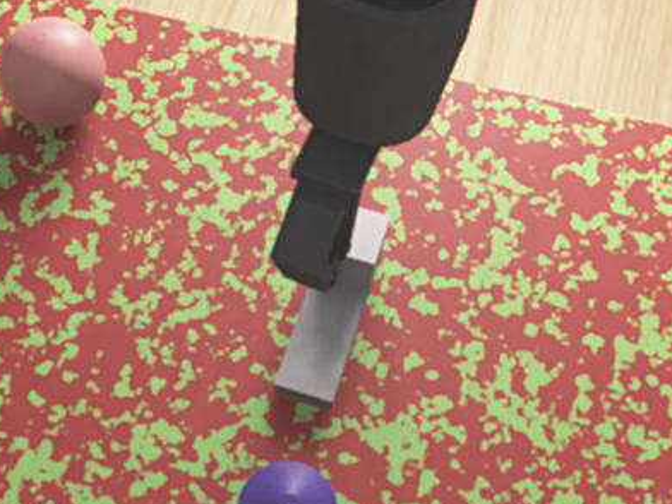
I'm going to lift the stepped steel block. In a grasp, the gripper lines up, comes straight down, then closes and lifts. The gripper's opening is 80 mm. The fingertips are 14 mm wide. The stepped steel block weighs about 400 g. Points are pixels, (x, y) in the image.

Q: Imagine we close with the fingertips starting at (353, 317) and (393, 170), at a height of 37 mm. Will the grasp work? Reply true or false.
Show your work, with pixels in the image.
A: Way in: clear.
The fingers overlap it by 4 mm from their tips.
Width at the pads: 26 mm
Once gripped, the pads press on it head-on.
Weight: about 400 g
Center of mass: (337, 290), 21 mm horizontally from the middle of where it's gripped
The pads can hold that.
Answer: true
